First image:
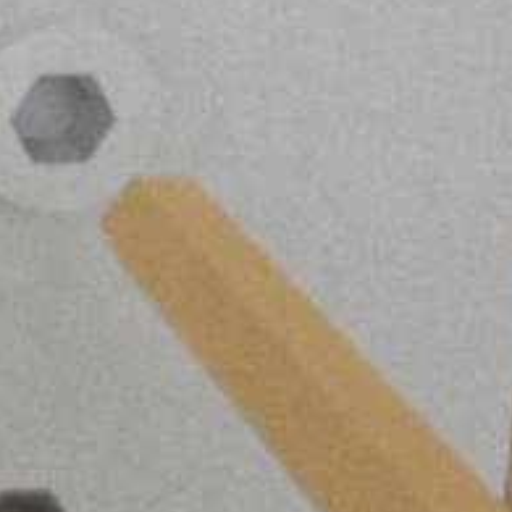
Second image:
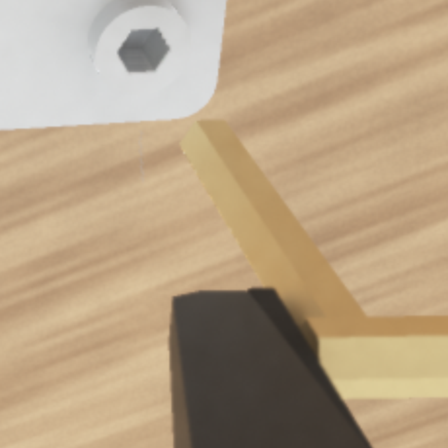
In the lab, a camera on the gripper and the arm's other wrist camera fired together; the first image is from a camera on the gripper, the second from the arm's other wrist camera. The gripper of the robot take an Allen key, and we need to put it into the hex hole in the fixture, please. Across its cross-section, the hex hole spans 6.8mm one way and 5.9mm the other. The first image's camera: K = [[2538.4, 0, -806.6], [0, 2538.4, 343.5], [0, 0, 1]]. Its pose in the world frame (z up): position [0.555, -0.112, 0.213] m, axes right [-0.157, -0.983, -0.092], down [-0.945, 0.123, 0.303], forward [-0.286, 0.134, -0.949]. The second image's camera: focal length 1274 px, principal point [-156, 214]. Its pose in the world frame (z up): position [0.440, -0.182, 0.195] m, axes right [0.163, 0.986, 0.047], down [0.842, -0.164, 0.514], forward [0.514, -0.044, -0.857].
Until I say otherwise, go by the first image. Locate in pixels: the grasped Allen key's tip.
[152, 218]
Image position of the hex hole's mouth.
[63, 120]
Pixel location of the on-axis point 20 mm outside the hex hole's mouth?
[144, 196]
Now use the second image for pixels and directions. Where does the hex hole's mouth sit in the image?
[143, 51]
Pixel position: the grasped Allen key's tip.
[207, 142]
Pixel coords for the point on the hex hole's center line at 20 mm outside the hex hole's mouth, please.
[187, 122]
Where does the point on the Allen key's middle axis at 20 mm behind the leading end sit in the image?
[256, 216]
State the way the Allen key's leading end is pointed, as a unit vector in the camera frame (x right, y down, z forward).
[0.02, -0.41, 0.91]
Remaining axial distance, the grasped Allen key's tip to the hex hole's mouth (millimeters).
25 mm
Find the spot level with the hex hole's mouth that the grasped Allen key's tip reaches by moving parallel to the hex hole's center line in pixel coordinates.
[150, 51]
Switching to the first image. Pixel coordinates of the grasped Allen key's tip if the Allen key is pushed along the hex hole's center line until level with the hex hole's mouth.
[50, 120]
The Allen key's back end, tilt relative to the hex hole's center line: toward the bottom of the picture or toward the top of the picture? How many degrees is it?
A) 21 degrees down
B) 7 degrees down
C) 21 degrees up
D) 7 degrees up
B
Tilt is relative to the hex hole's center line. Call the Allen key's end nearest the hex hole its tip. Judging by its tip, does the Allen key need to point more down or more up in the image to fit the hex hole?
down
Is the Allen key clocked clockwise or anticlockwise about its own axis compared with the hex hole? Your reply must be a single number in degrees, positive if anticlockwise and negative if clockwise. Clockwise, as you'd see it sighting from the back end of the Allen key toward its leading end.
-1
